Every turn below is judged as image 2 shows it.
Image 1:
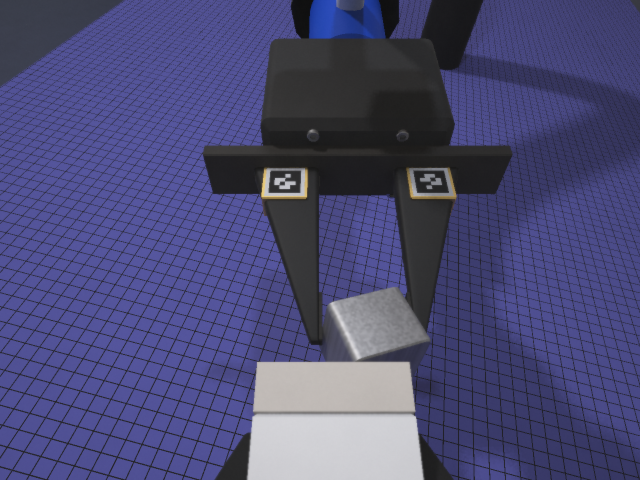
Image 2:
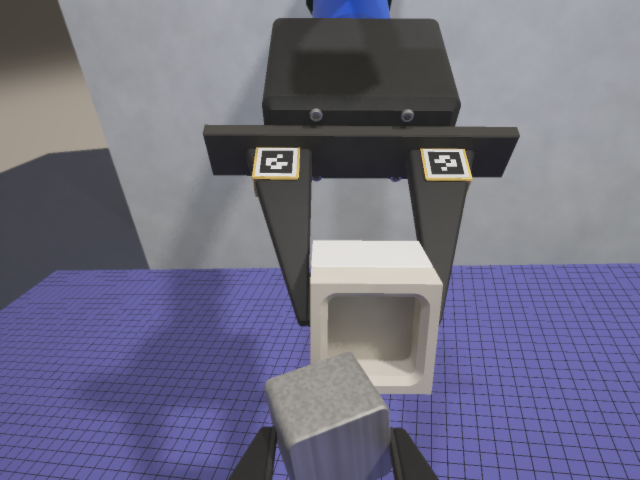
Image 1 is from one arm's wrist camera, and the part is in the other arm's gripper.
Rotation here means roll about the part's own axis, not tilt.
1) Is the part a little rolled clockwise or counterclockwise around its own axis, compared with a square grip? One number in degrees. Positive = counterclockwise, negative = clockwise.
7
